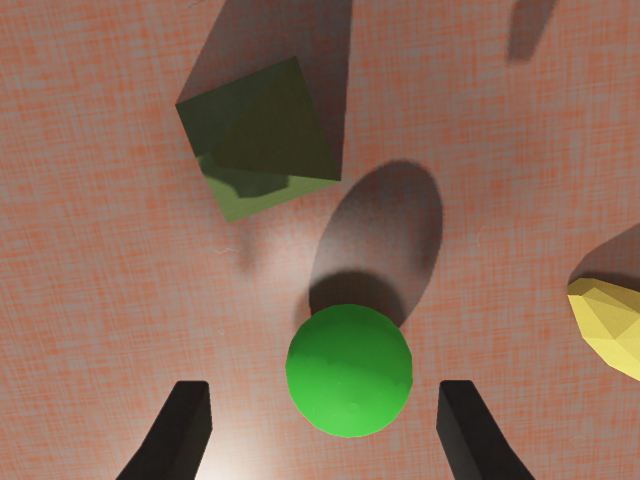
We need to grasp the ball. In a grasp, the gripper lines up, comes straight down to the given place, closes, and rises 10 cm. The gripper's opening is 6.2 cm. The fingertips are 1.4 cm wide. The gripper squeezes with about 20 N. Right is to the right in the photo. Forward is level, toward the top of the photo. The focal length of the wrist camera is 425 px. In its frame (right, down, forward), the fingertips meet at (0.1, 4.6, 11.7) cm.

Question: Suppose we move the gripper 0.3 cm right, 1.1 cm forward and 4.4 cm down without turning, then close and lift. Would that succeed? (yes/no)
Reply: no

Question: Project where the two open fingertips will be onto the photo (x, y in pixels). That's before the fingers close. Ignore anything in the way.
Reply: (247, 304) and (416, 304)

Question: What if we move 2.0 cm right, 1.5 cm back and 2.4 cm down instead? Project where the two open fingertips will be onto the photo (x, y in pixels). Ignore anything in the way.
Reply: (291, 399) and (475, 399)

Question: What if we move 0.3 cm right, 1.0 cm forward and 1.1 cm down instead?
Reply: (227, 351) and (438, 351)

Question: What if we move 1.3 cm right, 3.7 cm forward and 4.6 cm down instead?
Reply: (272, 233) and (447, 232)

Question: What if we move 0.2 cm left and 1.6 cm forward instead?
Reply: (197, 352) and (432, 351)

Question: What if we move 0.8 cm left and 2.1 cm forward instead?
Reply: (176, 336) and (413, 336)

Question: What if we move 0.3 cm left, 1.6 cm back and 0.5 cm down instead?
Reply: (209, 441) and (417, 441)
